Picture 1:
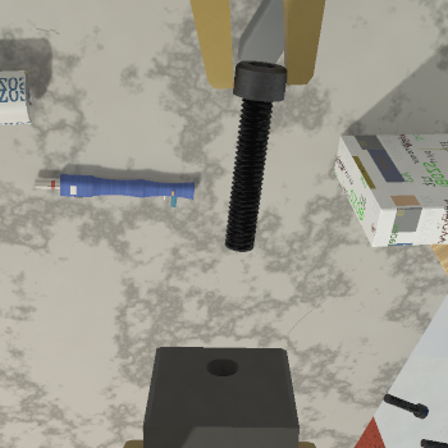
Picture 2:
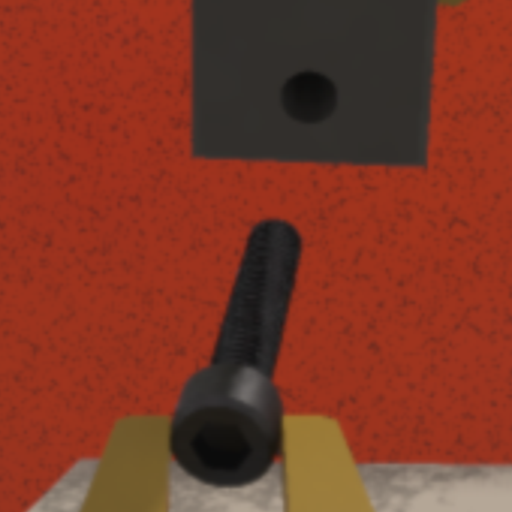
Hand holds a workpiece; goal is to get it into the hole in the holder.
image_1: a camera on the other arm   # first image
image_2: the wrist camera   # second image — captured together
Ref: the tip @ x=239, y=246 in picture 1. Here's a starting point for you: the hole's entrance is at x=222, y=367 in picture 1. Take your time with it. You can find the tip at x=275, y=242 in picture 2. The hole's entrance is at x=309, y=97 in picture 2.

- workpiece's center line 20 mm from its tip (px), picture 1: x=251, y=147
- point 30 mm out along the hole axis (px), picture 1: x=225, y=229
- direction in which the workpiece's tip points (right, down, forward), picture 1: [-0.12, 0.91, 0.40]
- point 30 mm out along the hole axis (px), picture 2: x=302, y=228
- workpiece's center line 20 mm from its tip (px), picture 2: x=247, y=348
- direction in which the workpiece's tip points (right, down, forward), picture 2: [0.14, -0.35, 0.93]
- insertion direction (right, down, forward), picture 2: [0.05, -0.38, 0.92]
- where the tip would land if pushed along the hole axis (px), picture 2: x=284, y=134
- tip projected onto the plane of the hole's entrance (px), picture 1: x=235, y=355

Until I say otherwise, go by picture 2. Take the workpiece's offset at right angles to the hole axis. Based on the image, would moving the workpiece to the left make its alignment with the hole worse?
Yes

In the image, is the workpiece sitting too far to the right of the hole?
No

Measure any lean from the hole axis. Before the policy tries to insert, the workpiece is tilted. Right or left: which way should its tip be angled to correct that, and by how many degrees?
Left, 5 degrees

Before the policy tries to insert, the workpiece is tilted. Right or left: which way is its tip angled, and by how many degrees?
Right, 5 degrees

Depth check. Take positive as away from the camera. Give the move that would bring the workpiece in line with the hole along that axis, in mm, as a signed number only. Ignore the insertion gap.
-5.0

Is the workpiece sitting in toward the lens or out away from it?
out

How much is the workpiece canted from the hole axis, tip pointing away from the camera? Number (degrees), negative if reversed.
1
